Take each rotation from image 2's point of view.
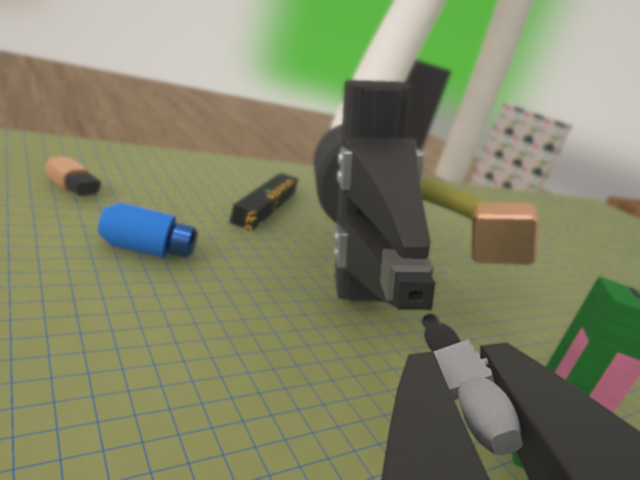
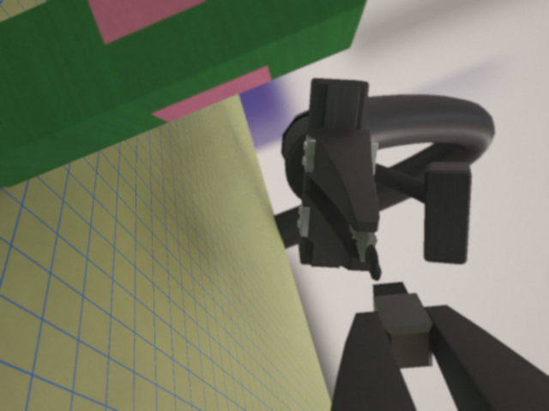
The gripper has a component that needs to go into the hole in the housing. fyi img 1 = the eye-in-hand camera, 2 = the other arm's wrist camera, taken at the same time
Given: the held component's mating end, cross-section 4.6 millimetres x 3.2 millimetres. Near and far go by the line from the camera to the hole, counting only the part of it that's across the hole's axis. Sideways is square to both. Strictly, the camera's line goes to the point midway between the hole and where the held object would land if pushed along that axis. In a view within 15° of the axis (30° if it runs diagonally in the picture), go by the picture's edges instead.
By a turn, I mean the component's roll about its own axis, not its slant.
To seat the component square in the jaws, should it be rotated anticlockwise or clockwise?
anticlockwise

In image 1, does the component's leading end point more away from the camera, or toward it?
away
